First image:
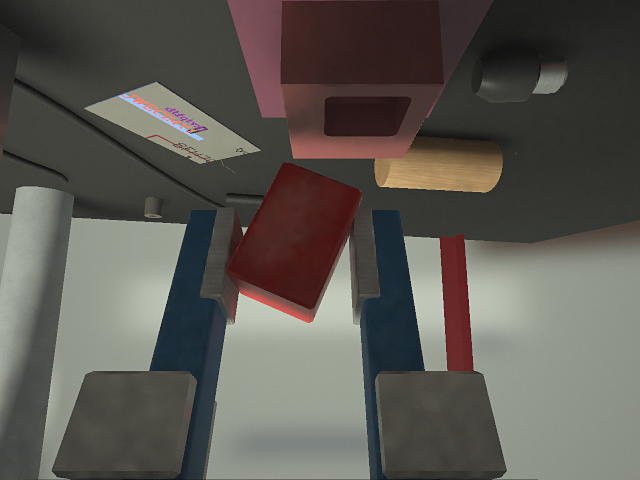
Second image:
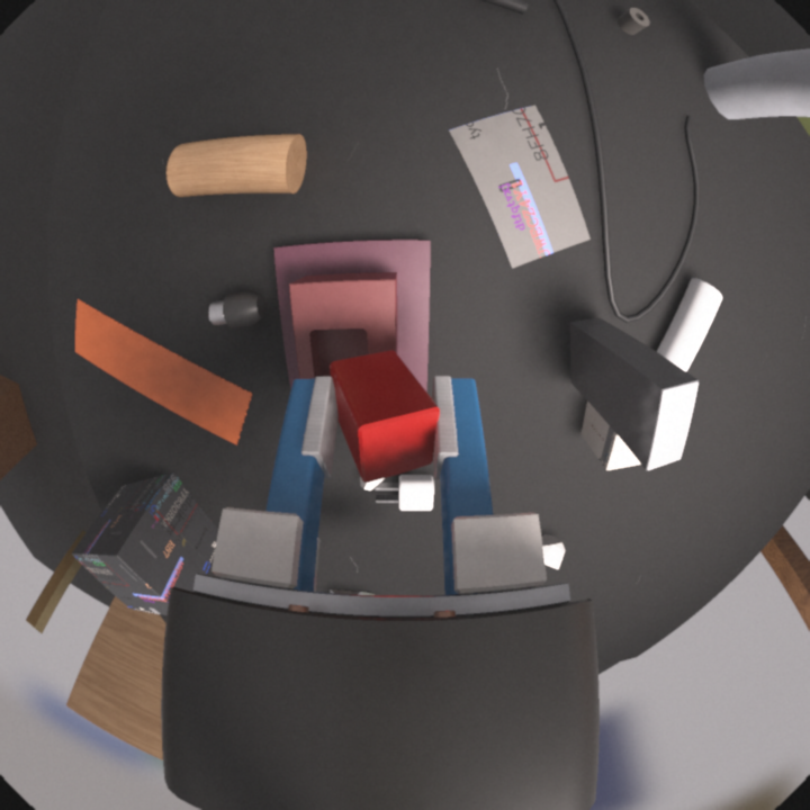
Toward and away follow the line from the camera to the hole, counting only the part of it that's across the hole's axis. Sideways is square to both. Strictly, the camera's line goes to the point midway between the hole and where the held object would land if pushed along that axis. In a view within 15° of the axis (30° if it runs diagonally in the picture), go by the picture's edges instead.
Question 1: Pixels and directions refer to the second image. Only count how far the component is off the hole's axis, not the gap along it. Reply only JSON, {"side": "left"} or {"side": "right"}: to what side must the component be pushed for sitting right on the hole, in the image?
{"side": "left"}

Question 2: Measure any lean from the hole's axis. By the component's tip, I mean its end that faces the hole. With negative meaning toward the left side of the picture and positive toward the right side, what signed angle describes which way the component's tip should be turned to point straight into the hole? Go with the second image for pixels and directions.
+25°

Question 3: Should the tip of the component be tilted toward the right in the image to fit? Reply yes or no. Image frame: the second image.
yes
